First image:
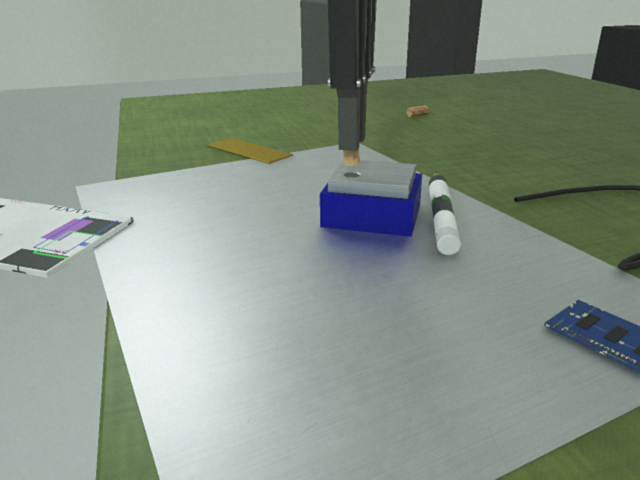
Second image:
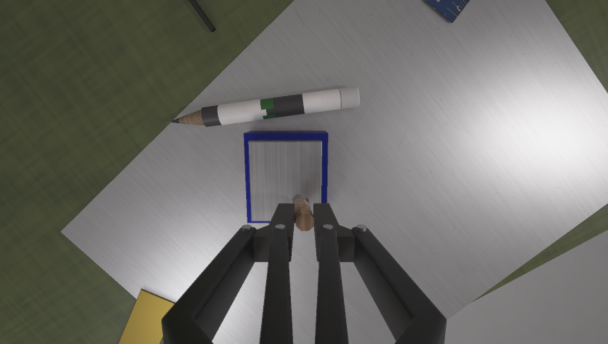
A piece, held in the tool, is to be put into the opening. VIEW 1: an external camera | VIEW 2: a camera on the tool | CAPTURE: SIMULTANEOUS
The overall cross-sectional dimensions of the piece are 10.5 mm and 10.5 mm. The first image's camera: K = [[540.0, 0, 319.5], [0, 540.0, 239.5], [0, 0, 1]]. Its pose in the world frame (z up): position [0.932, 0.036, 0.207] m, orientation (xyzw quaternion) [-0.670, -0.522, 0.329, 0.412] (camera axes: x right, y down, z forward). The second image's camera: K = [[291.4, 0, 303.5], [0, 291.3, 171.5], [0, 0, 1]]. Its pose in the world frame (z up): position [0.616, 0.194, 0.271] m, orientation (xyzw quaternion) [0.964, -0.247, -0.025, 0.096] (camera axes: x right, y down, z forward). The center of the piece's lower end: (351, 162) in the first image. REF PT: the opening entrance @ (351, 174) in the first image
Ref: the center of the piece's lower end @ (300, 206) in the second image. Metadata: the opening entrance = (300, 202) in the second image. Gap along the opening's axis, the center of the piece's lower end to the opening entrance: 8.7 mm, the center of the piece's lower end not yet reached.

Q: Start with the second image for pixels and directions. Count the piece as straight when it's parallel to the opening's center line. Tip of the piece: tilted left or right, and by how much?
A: Left by 7°
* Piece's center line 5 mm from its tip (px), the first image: (351, 156)
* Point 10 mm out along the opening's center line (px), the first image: (351, 160)
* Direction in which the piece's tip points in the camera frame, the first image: [0.08, 0.84, 0.54]
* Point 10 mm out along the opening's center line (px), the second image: (300, 207)
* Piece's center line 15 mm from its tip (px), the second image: (302, 214)
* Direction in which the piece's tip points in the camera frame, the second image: [-0.13, -0.23, 0.96]
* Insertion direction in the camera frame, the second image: [0.00, -0.20, 0.98]
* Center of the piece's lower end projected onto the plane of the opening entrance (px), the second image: (300, 202)
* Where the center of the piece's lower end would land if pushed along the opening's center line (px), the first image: (351, 174)

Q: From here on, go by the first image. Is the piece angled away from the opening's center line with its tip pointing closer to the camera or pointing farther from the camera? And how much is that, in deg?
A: 7 degrees farther

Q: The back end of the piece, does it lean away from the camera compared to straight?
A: No
